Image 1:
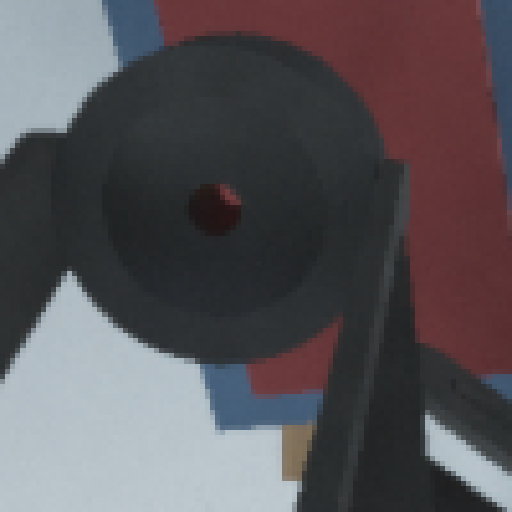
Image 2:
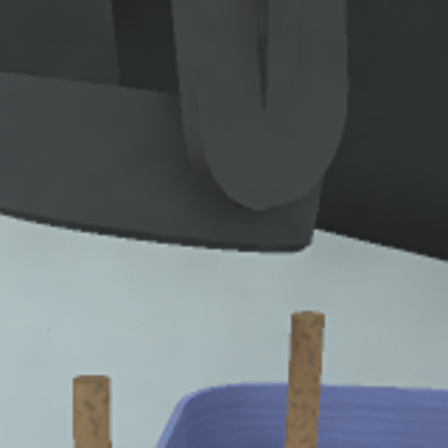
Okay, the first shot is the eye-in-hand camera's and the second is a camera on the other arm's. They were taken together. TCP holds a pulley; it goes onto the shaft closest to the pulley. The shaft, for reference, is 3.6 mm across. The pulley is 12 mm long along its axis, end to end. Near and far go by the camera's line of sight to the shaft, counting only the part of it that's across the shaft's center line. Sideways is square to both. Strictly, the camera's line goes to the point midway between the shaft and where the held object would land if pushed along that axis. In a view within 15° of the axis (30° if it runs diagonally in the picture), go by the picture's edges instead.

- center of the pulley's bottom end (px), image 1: (242, 182)

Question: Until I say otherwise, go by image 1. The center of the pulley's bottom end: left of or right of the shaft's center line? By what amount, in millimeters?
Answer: 6.9 mm left

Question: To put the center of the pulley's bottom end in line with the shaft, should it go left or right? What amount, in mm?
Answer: 6.9 mm right

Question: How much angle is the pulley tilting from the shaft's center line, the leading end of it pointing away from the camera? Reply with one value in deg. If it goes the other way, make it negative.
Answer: 9

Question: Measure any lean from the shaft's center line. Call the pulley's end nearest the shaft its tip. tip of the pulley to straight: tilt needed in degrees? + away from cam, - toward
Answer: -9°
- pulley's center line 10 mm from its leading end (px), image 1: (219, 205)
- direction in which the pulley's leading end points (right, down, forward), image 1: [0.04, -0.24, 0.97]
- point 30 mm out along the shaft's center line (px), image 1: (237, 342)

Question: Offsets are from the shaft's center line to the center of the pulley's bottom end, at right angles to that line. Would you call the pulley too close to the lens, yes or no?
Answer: Yes
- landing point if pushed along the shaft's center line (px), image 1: (267, 140)
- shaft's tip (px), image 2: (91, 379)
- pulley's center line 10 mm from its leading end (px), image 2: (160, 116)
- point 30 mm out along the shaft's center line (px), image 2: (87, 31)
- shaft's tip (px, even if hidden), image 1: (296, 213)
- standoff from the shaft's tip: 12.5 mm
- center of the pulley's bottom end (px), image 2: (145, 227)
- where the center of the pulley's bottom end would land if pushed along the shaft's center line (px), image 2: (145, 357)

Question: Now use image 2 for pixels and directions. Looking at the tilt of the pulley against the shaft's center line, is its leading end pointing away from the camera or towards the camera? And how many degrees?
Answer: 5° towards

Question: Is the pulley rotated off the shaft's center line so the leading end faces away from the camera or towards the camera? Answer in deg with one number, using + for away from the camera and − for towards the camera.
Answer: -5
